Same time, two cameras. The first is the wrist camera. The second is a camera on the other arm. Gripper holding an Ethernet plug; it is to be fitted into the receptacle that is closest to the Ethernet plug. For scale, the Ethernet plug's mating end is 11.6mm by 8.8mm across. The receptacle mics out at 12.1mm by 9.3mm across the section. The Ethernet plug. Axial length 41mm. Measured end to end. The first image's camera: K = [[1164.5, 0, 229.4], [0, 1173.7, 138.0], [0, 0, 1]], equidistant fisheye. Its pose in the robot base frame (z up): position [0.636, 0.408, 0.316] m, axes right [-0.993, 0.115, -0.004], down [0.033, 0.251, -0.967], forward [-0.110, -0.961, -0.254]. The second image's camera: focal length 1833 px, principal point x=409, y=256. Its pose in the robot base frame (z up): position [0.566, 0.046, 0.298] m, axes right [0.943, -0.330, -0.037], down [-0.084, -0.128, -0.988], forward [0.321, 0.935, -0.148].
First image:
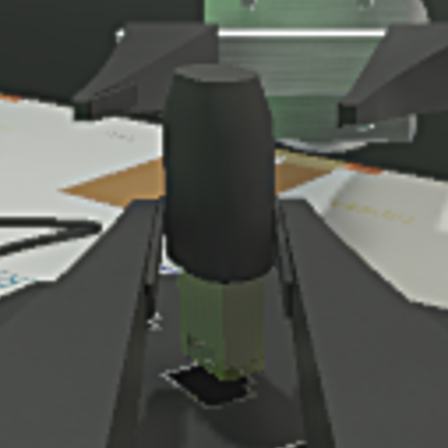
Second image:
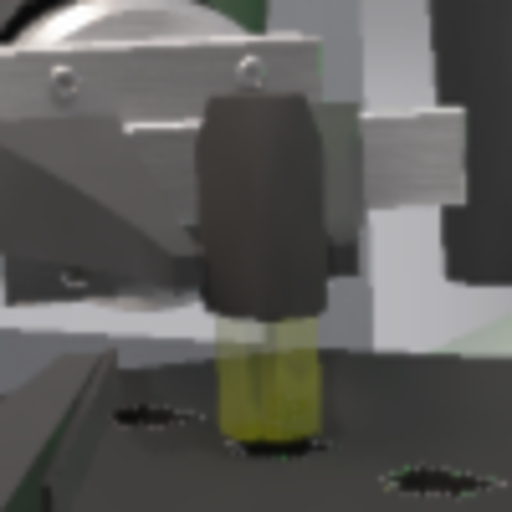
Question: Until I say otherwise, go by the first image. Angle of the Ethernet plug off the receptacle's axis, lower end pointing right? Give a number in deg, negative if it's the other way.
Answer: 1
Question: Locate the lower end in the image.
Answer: x=222, y=362
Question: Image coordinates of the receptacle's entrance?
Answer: x=208, y=384
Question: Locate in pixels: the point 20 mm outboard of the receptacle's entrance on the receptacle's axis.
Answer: x=206, y=250
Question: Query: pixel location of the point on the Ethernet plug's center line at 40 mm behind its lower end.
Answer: x=216, y=82
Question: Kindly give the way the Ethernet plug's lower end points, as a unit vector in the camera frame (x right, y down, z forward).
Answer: [0.02, 0.97, 0.26]
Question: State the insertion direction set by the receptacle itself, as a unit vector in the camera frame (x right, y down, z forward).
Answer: [0.00, 0.97, 0.25]
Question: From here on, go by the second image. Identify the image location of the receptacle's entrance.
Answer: x=283, y=445
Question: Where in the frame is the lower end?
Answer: x=269, y=431
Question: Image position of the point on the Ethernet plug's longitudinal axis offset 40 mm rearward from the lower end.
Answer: x=257, y=105
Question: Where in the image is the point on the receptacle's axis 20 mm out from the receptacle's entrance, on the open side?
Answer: x=275, y=287
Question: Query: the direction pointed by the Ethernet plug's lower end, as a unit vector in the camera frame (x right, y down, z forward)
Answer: [0.02, 0.99, 0.14]
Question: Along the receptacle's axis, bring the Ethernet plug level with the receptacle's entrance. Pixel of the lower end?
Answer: x=270, y=451
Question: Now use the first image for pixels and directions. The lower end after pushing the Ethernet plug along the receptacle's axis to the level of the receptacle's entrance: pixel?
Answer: x=222, y=377
